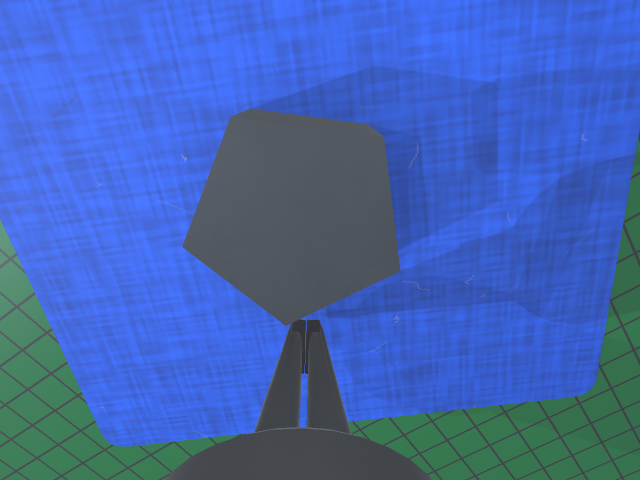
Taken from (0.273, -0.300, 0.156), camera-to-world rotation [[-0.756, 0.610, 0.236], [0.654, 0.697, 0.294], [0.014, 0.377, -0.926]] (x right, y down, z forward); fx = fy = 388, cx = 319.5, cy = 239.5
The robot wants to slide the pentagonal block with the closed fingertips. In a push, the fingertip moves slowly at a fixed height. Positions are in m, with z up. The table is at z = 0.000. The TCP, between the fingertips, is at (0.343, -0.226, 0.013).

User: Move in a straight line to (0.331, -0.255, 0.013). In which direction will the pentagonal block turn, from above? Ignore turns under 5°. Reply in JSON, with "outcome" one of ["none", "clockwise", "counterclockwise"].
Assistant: {"outcome": "clockwise"}
